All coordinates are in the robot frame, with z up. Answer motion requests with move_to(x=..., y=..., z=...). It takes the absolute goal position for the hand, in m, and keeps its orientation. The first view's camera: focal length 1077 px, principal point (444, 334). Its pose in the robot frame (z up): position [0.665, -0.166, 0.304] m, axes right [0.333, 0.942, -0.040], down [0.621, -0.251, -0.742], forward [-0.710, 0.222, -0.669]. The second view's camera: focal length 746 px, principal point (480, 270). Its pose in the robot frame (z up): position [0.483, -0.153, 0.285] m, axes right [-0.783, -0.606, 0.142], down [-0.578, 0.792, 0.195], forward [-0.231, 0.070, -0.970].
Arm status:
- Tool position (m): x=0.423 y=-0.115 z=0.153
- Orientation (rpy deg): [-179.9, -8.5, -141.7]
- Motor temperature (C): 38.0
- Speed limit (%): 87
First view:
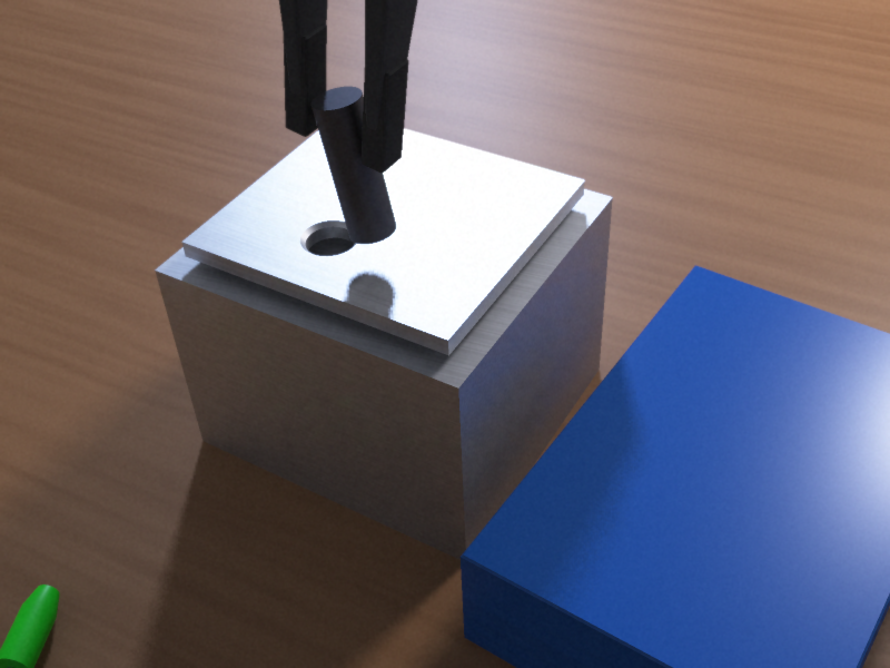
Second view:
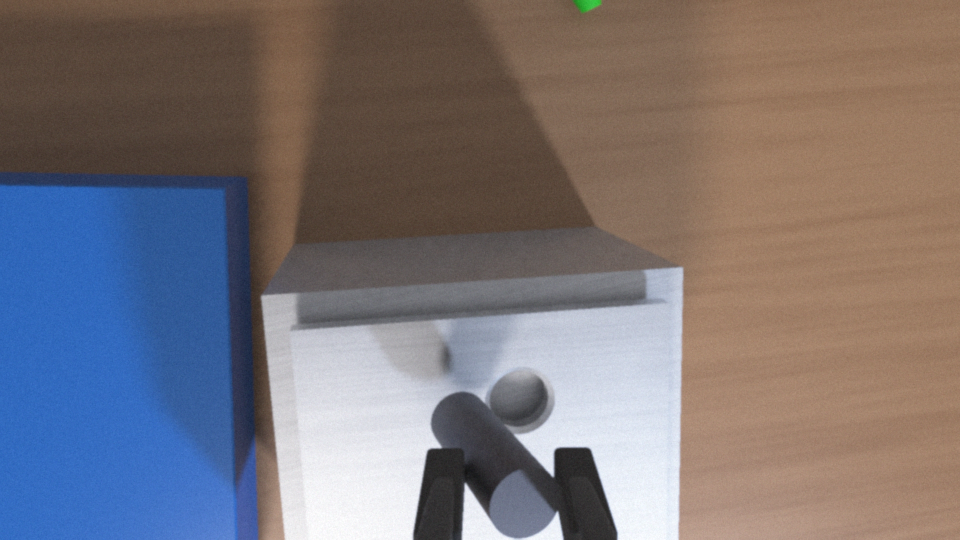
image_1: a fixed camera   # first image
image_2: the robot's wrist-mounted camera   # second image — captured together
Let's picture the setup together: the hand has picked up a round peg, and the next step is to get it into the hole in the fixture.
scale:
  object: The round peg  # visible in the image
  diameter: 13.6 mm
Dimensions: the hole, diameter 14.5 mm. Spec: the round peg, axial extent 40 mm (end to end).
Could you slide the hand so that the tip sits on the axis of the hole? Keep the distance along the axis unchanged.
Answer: move_to(x=0.411, y=-0.125, z=0.153)
